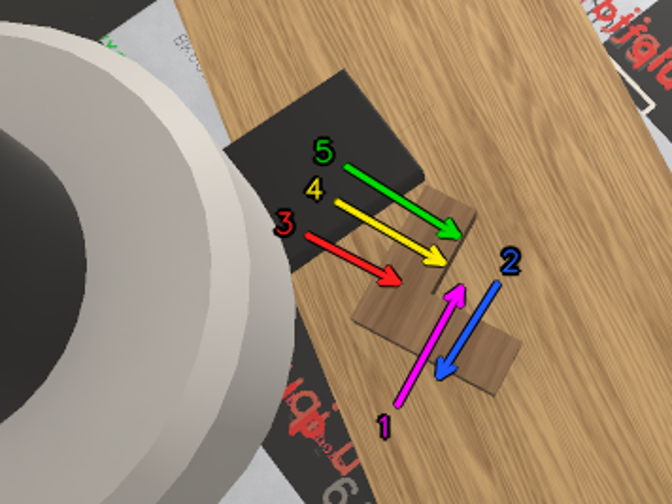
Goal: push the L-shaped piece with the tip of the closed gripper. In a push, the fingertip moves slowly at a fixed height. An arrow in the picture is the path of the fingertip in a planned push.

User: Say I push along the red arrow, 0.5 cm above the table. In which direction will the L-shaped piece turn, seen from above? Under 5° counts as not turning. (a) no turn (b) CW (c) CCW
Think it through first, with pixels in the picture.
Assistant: The push goes from (307, 235) to (397, 282).
In the picture, it goes mostly right.
The center of mass is at (433, 297).
The push's line passes through the center of mass.
Pushing right, through the center of mass, slides it with almost no turn.
Answer: a
